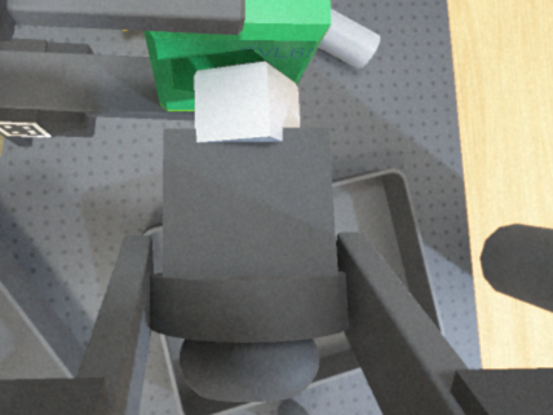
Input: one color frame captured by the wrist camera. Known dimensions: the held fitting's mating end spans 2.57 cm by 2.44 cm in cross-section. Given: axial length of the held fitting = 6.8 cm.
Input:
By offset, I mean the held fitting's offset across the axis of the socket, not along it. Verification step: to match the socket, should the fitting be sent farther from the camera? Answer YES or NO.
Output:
YES

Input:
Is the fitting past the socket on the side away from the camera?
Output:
No

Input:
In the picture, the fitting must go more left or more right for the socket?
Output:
More left

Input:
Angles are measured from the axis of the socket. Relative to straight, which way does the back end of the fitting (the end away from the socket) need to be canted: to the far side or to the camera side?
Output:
Camera side

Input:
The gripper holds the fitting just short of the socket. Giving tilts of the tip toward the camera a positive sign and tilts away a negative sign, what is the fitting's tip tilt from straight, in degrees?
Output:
+2.1°

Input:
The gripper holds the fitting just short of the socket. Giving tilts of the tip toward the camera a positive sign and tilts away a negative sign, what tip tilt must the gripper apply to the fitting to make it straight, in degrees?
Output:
-2.1°
